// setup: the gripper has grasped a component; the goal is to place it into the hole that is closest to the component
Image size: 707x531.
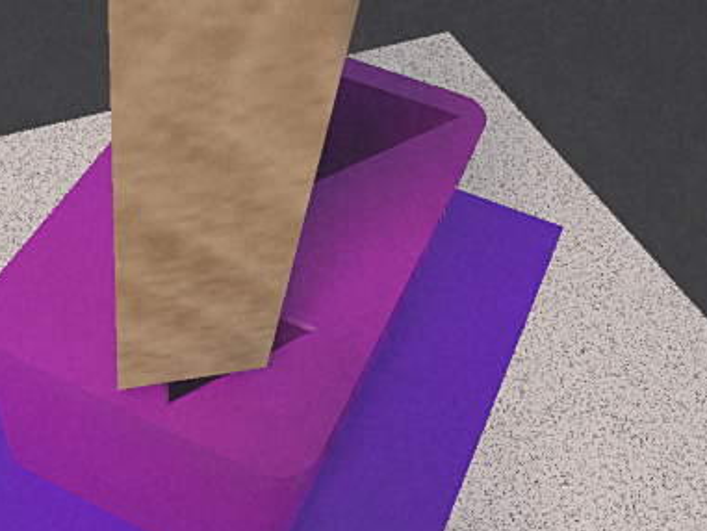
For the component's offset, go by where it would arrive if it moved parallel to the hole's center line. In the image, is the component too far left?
Yes
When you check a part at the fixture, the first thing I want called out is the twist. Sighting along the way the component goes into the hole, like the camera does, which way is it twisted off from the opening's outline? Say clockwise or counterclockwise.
clockwise
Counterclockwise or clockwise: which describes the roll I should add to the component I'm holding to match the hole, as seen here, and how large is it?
Counterclockwise, 20°.
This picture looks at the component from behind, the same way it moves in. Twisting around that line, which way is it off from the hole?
Clockwise.
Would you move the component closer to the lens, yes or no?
No
